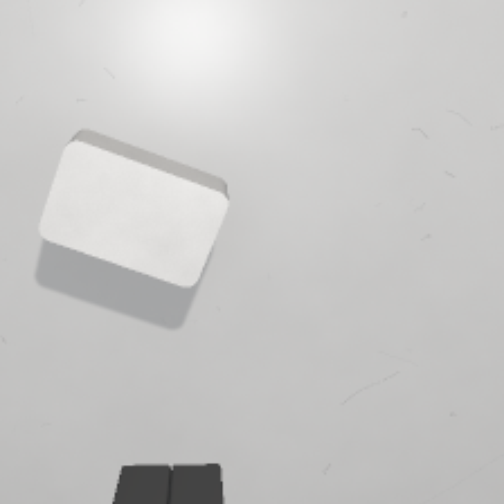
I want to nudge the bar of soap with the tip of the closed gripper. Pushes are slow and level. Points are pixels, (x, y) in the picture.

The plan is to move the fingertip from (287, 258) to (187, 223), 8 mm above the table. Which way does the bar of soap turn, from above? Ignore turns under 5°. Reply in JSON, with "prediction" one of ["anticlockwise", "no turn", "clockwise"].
{"prediction": "no turn"}
